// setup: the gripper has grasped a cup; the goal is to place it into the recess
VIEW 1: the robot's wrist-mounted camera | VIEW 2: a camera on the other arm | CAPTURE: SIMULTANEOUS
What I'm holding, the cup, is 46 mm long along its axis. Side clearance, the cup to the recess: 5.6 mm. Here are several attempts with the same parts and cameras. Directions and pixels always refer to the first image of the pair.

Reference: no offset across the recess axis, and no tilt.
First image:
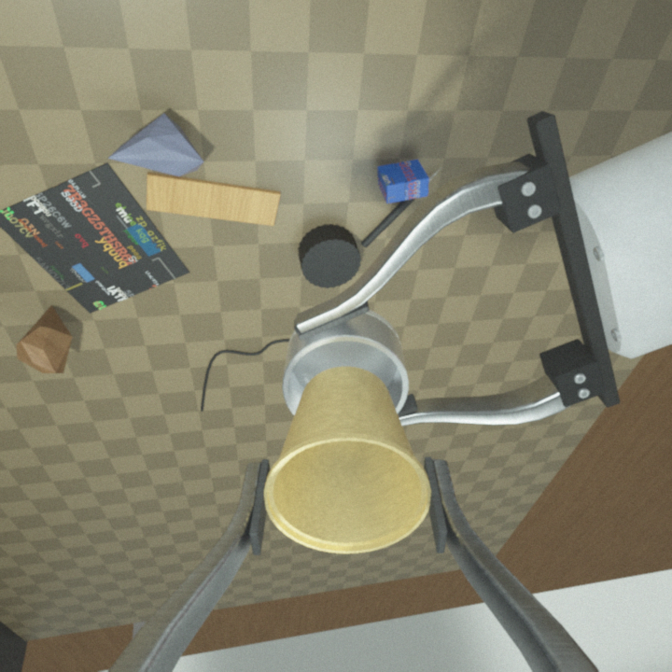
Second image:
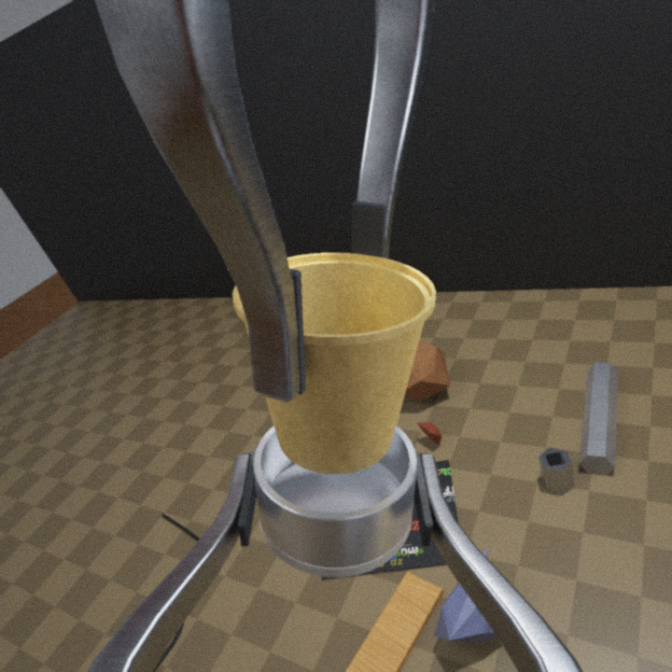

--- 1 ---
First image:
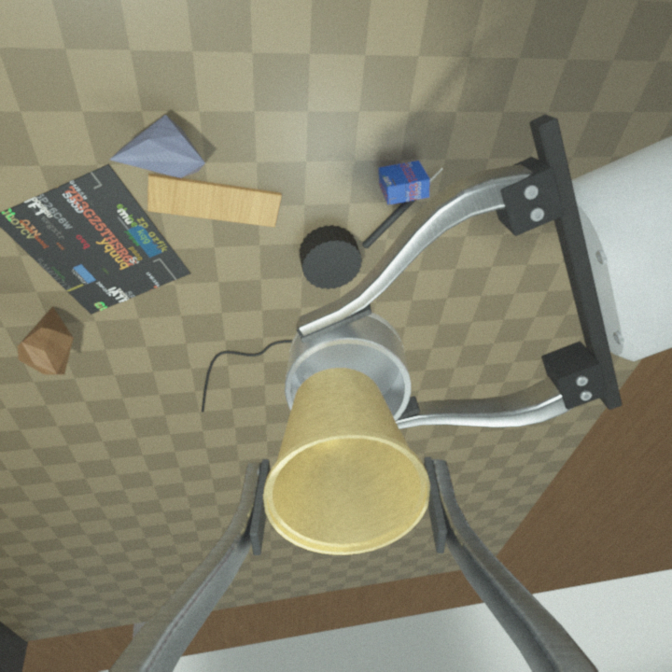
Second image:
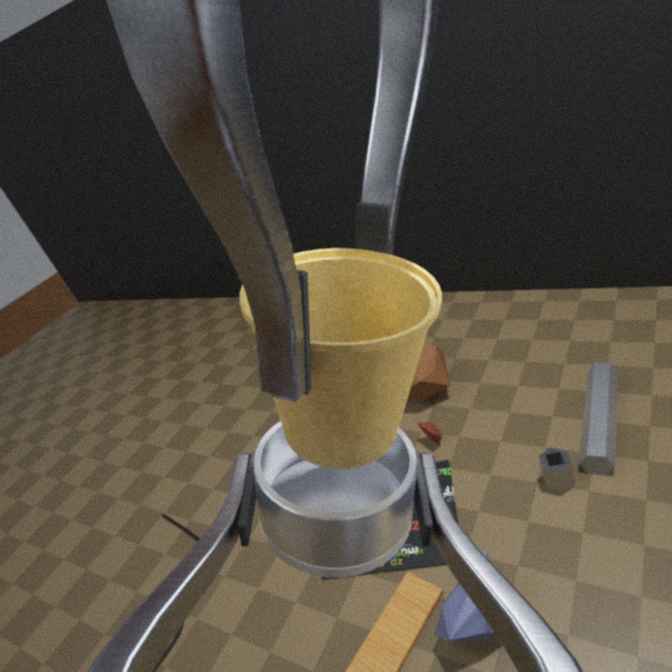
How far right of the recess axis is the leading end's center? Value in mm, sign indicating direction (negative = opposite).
-3.7

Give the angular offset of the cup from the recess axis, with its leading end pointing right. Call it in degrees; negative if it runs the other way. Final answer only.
-4

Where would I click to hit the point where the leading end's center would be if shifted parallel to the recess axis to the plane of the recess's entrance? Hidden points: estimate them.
(338, 392)

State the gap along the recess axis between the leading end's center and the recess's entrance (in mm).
7.9

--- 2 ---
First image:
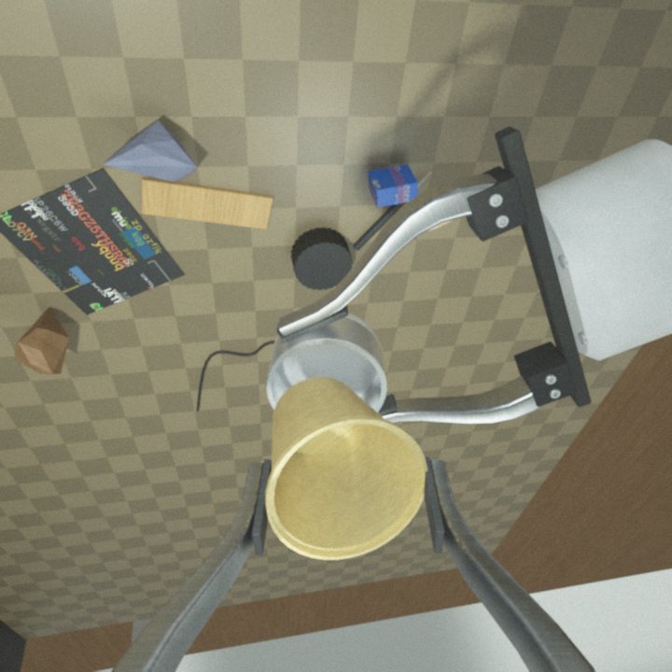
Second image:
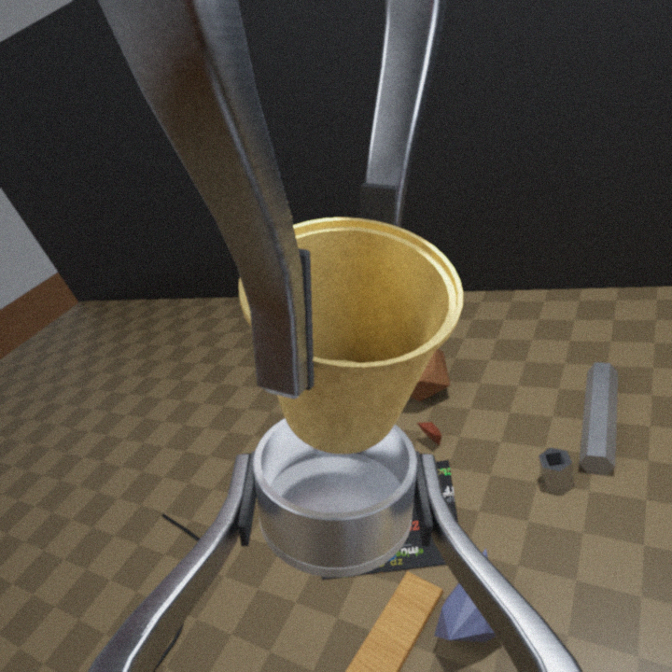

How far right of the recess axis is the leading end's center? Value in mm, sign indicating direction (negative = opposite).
-3.4

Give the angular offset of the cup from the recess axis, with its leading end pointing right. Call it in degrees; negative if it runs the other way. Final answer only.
-14

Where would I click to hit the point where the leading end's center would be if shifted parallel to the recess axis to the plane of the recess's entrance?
(318, 389)

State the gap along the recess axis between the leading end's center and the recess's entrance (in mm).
16.9

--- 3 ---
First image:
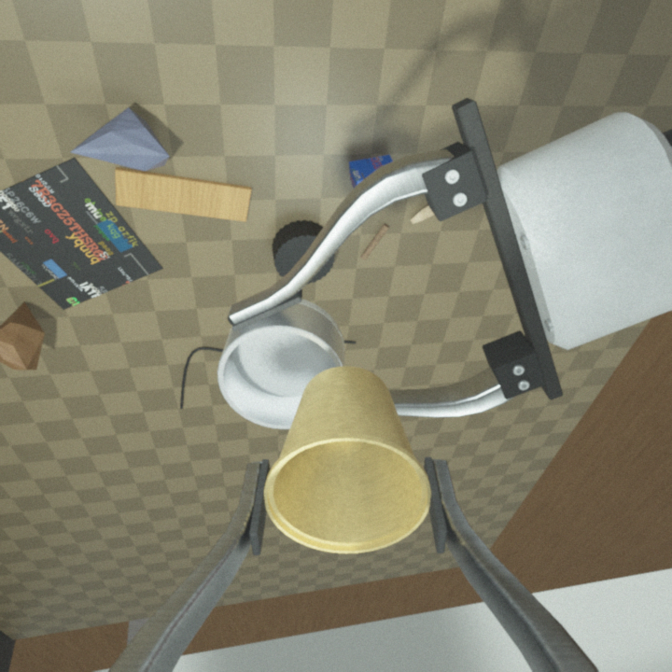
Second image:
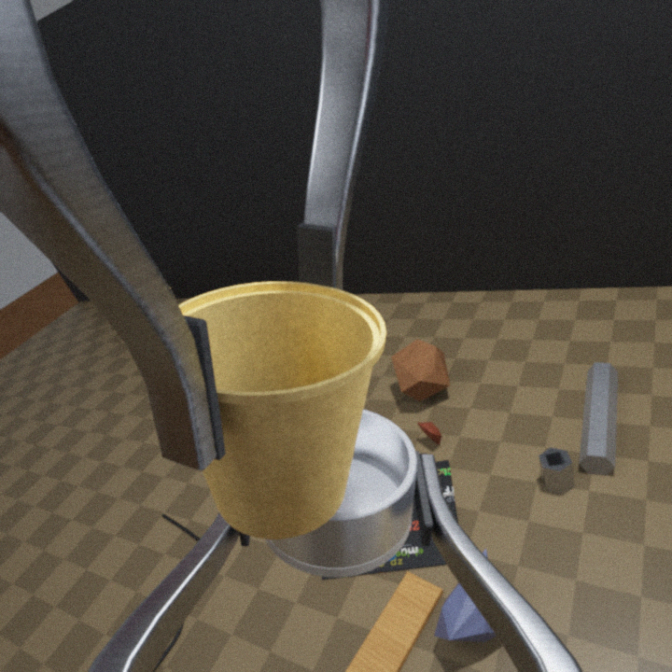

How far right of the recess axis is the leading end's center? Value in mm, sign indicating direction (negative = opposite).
25.1

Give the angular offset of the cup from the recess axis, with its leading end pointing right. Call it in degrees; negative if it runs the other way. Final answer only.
0

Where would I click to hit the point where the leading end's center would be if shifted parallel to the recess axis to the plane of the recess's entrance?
(345, 389)

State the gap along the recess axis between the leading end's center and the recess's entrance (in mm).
8.4

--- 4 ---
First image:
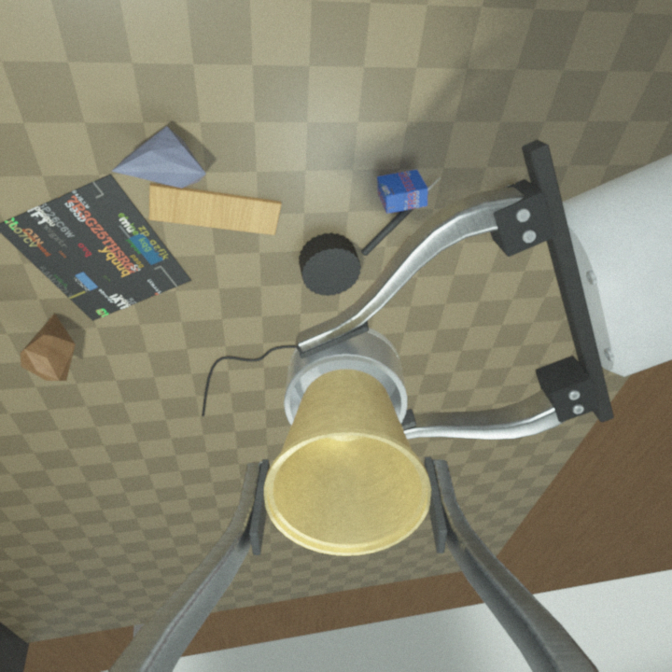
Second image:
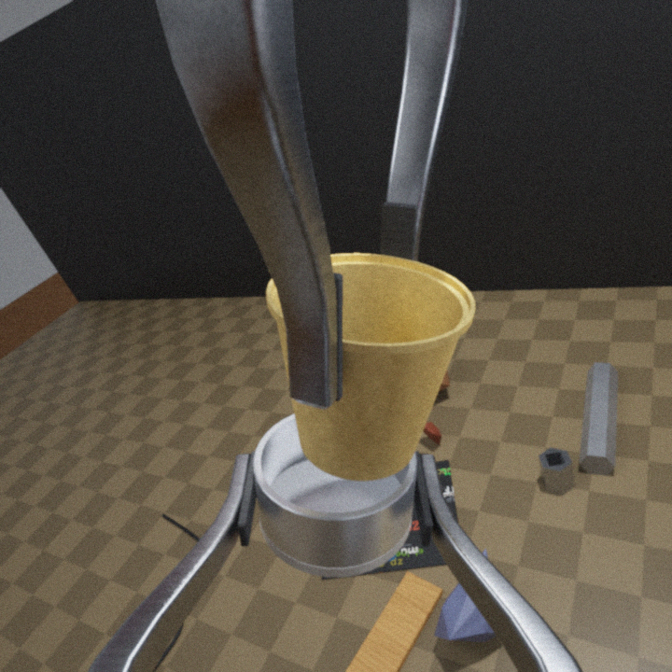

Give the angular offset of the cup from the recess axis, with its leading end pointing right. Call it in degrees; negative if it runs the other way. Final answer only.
0

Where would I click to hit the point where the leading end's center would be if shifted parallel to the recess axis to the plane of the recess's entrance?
(345, 392)

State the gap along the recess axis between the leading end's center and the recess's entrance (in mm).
9.0

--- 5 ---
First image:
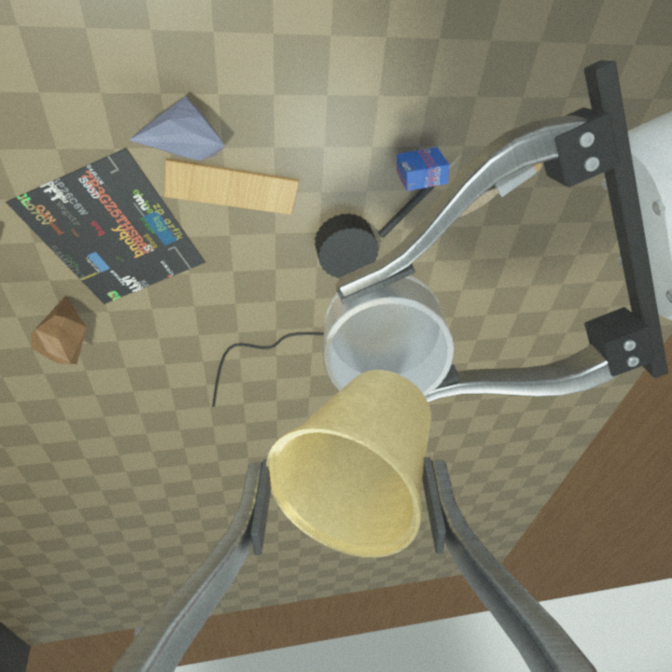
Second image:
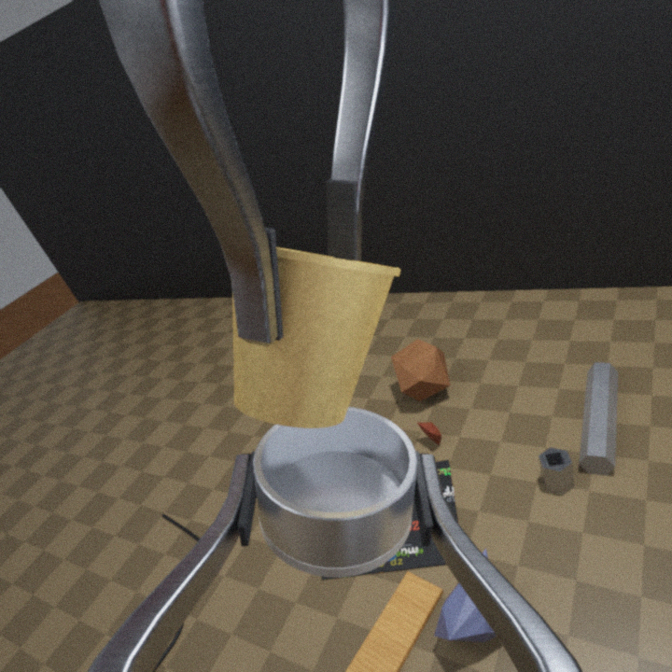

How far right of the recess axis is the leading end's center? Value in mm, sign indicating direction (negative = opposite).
-3.2

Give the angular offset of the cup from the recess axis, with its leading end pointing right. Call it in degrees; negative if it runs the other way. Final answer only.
22

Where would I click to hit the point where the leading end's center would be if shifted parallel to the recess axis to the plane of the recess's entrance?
(384, 389)

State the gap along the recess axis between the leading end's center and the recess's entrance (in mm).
12.1
